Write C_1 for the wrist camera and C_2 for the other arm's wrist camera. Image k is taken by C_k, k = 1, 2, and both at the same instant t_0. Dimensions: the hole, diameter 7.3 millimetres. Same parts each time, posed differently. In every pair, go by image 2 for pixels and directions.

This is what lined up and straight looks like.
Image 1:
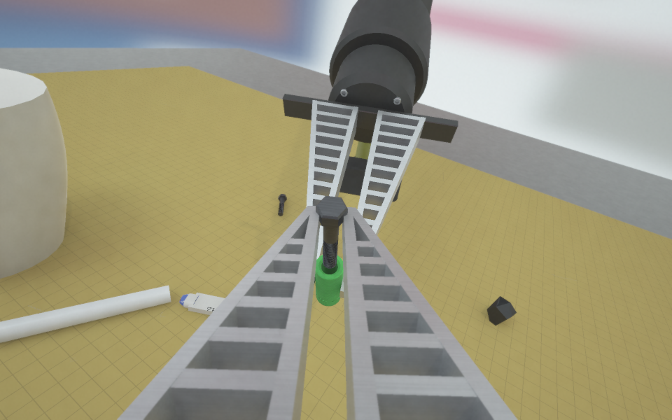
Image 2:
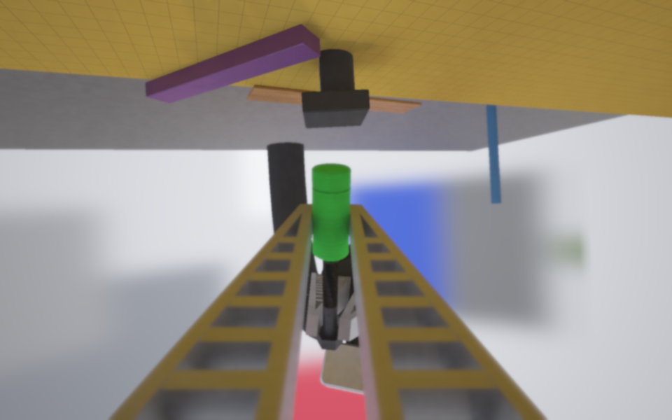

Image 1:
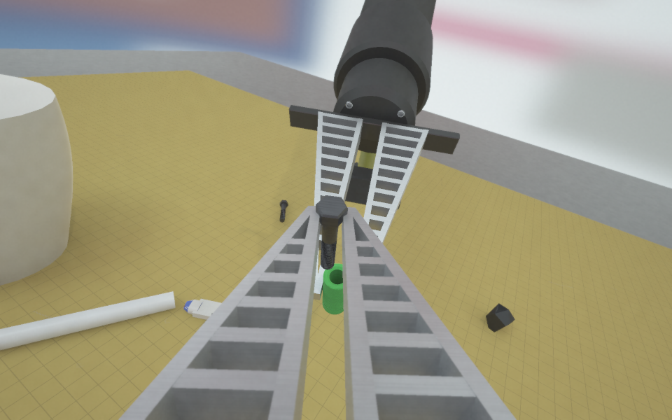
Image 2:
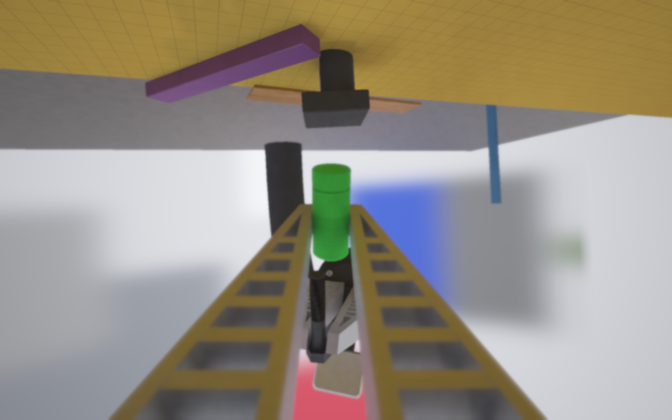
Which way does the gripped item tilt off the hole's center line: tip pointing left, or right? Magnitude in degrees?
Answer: Left, 0.6°

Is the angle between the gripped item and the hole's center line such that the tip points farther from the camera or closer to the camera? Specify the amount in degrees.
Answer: Farther, 0.8°
